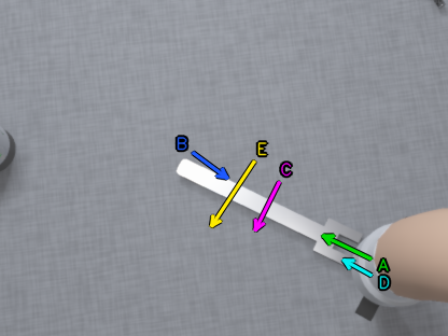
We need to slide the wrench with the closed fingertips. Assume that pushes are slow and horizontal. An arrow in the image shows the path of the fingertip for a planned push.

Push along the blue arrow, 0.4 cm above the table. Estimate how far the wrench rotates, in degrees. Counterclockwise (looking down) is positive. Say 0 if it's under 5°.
0
